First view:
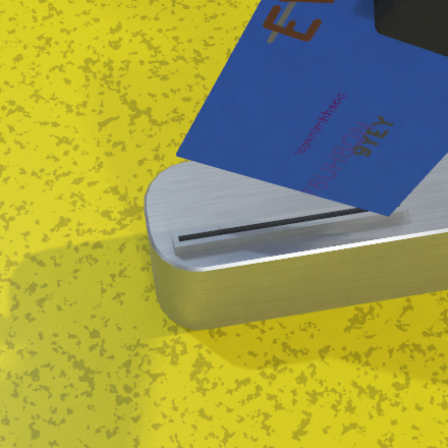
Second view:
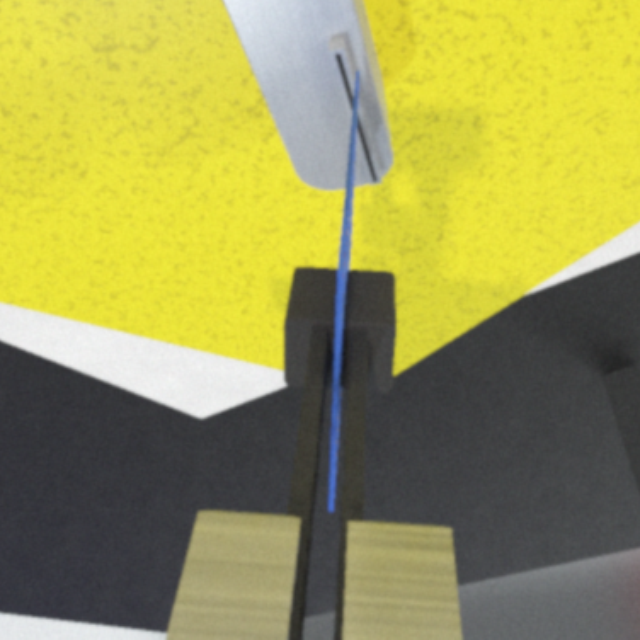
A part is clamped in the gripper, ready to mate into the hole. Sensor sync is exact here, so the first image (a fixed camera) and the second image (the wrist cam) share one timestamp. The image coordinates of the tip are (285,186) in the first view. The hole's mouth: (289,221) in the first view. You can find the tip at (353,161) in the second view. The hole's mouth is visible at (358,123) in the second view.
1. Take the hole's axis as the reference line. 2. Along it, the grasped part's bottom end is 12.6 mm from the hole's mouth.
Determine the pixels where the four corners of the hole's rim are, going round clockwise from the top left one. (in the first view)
(181,235), (395,201), (396,207), (182,241)

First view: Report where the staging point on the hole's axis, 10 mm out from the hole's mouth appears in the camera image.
(292,200)

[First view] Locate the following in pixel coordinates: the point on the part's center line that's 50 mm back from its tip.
(392,40)

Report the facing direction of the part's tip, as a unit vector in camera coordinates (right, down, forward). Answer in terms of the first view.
[-0.35, 0.47, 0.81]

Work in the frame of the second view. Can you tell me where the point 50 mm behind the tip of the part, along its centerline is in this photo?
(345,271)

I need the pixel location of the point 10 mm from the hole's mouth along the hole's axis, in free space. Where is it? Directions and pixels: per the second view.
(360,149)

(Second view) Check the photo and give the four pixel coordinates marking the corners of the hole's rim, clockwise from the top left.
(335,56), (341,55), (377,179), (372,180)

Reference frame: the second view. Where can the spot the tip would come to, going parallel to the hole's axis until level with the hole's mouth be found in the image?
(350,128)

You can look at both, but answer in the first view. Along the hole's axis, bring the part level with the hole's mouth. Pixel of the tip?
(282,213)

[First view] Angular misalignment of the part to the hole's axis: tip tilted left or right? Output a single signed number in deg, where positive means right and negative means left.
-20

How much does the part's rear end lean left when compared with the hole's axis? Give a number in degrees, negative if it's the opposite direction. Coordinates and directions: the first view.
-20

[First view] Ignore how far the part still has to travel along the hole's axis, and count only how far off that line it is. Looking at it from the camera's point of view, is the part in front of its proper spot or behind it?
behind

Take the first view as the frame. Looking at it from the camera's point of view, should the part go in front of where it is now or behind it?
front

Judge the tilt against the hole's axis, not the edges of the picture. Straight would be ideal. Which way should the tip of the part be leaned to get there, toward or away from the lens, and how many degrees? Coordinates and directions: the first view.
Away from the lens, 8°

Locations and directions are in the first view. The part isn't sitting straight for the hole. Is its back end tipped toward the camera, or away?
Away

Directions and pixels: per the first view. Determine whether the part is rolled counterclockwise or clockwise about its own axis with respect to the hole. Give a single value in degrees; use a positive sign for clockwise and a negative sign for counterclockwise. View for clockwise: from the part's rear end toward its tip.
+14

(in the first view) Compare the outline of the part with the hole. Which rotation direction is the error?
Clockwise
